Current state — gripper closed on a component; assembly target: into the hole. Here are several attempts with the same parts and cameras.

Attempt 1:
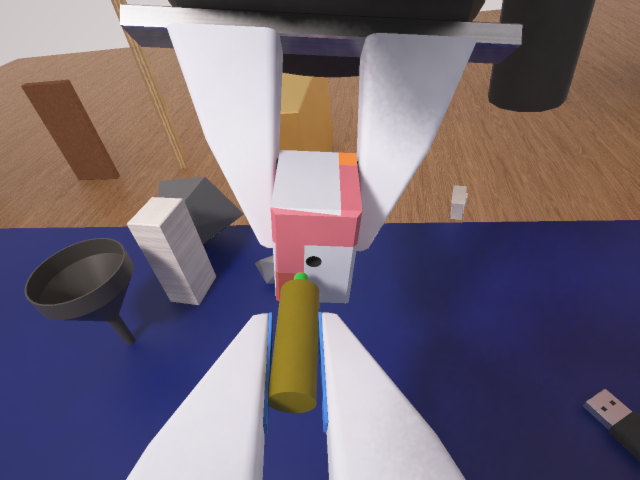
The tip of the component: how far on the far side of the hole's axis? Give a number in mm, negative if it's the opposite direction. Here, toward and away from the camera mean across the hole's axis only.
2.8

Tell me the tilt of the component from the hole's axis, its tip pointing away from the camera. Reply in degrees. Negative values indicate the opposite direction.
0.0

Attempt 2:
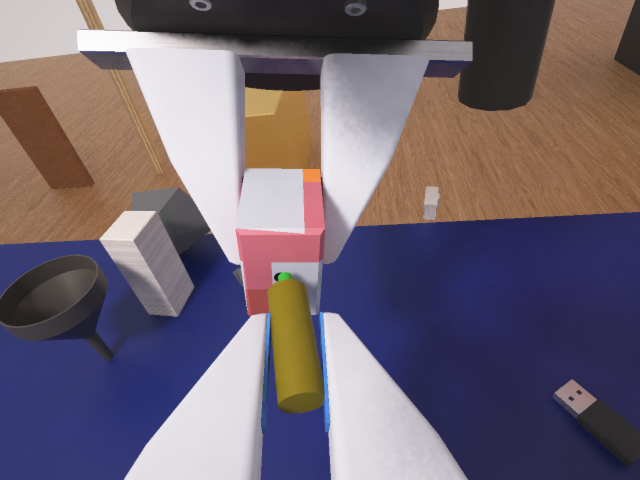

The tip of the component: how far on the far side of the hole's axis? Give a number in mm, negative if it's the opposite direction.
-2.6

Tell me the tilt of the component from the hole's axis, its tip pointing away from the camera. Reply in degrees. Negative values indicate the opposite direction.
-1.2

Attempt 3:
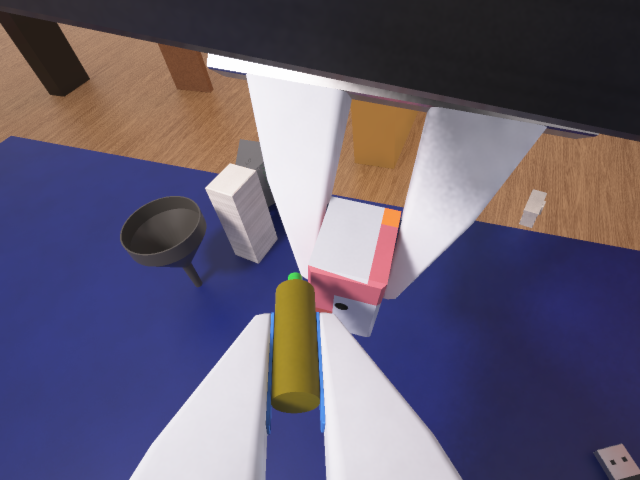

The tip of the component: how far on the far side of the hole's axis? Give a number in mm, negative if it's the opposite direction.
-14.6

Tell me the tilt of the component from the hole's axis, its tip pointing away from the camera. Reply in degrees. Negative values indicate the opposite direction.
13.2

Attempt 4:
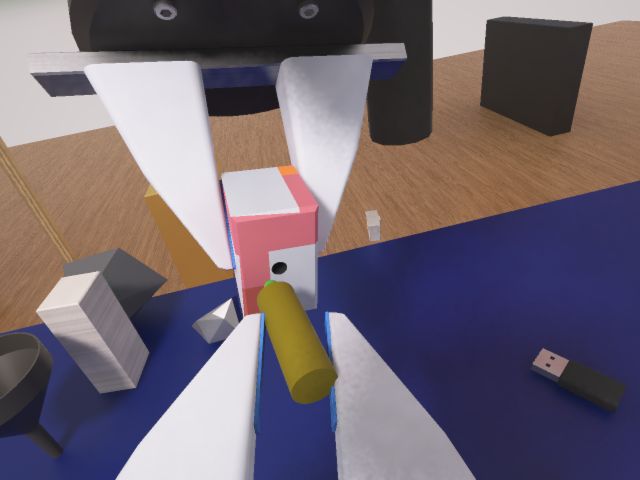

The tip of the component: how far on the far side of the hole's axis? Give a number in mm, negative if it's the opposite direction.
3.0

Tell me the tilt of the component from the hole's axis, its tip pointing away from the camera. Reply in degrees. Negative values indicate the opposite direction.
0.5

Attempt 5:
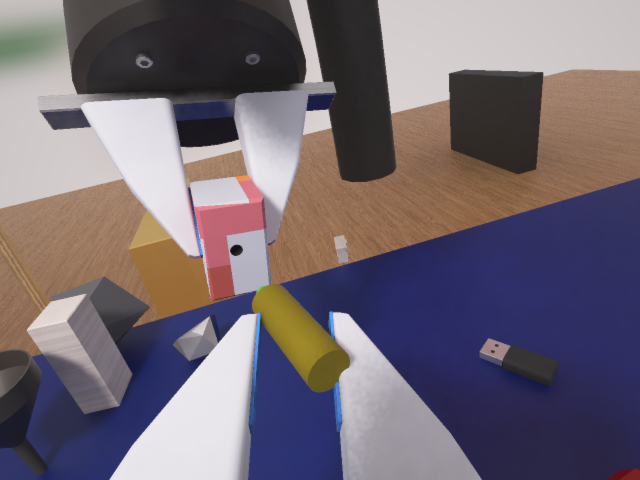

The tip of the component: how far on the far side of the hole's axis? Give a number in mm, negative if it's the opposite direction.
-1.8
